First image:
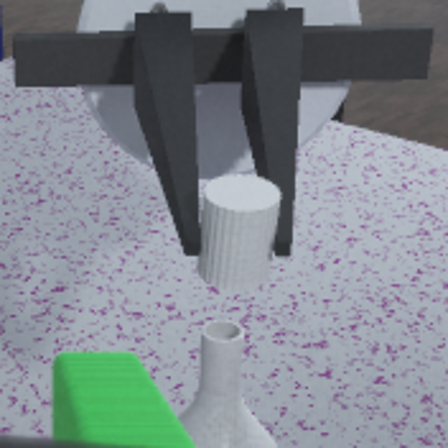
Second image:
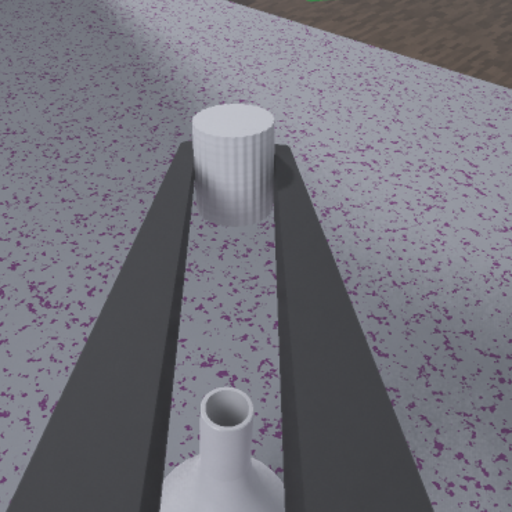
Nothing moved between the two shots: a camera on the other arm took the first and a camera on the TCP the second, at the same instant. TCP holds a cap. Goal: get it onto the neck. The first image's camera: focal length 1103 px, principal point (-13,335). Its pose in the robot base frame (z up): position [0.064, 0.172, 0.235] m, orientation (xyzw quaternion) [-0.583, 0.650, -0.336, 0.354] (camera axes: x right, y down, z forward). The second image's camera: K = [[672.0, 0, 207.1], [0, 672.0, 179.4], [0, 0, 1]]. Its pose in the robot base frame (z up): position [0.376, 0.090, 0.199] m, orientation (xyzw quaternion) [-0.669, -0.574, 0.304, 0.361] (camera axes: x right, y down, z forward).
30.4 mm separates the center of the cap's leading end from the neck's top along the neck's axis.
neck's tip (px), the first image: (222,330)
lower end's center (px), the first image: (232,270)
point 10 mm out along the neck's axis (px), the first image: (224,295)
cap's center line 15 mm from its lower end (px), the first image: (240,209)
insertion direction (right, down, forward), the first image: [0.07, 0.85, 0.52]
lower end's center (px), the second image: (234,205)
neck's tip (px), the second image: (227,408)
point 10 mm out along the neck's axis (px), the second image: (228,373)
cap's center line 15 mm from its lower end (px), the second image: (233,138)
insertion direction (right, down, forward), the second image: [-0.01, 0.83, 0.55]
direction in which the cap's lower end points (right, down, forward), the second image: [0.03, 0.87, 0.49]
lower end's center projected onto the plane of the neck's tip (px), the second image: (230,314)
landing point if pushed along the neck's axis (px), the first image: (226,388)
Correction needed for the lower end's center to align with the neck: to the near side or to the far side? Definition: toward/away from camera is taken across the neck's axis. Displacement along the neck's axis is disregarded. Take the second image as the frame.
near side
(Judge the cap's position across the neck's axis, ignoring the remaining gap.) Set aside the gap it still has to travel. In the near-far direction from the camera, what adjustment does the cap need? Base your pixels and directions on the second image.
Move it nearer the camera.
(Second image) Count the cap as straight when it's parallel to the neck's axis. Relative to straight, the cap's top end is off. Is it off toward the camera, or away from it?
away
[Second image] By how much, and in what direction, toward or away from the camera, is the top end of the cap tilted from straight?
4° away from the camera
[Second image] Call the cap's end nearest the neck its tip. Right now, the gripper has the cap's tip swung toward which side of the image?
Right
